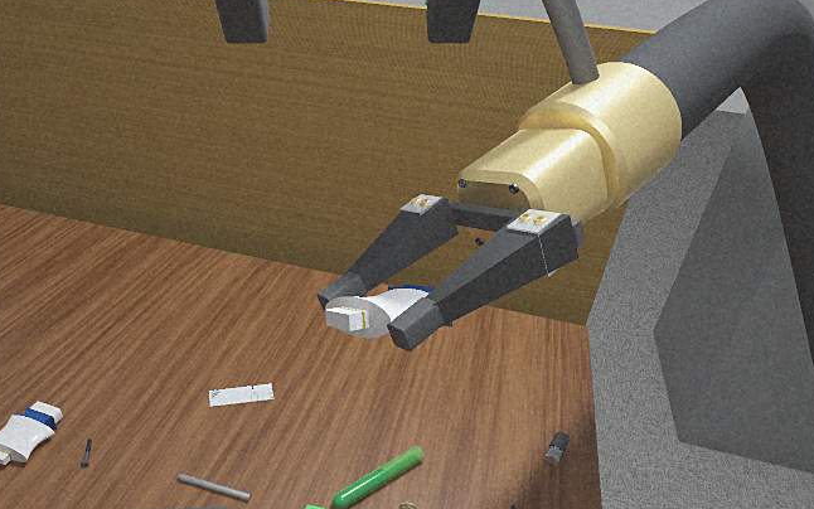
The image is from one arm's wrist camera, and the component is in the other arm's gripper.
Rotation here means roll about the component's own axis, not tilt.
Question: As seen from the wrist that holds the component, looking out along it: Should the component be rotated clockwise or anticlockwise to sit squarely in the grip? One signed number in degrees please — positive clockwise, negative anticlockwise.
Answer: -8

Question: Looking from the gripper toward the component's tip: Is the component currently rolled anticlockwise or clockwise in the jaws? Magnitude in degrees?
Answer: Clockwise, 8°

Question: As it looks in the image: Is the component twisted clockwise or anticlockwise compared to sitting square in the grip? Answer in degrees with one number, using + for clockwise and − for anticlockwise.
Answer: -8
